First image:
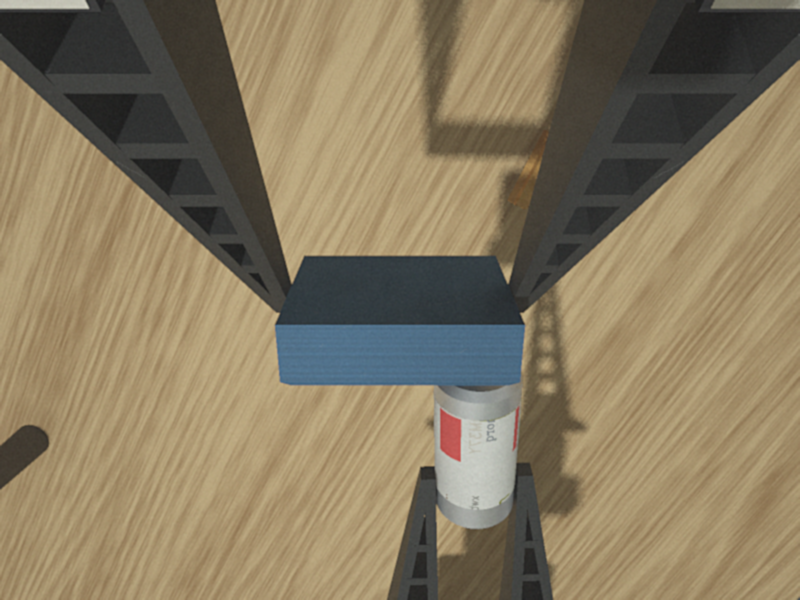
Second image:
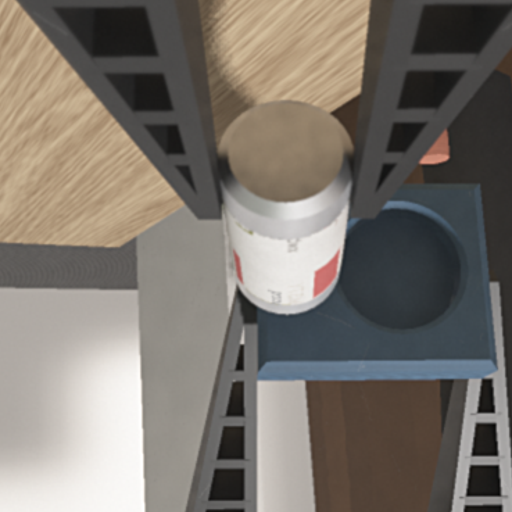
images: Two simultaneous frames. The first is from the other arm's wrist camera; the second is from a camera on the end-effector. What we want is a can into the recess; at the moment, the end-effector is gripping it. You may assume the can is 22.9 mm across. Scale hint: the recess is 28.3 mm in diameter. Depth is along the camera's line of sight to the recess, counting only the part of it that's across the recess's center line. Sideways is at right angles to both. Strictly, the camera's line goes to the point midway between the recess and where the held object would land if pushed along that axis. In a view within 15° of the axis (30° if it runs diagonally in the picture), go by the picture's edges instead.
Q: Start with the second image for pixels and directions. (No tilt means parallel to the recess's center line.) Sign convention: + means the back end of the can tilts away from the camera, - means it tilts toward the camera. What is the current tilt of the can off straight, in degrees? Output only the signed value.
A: +6

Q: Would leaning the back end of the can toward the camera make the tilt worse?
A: No

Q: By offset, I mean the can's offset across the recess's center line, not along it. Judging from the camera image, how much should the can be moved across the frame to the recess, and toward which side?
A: 23.0 mm toward the right

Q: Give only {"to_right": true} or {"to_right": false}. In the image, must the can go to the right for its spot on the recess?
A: {"to_right": true}

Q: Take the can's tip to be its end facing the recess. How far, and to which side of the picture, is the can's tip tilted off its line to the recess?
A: 5° to the right

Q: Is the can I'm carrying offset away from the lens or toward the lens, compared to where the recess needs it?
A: It's offset toward the lens.

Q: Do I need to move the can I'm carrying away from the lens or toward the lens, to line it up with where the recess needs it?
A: I need to move it away from the lens.

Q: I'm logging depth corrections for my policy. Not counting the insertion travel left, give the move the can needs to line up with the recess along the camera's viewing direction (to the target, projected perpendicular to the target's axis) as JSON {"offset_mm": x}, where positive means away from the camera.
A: {"offset_mm": 11.8}
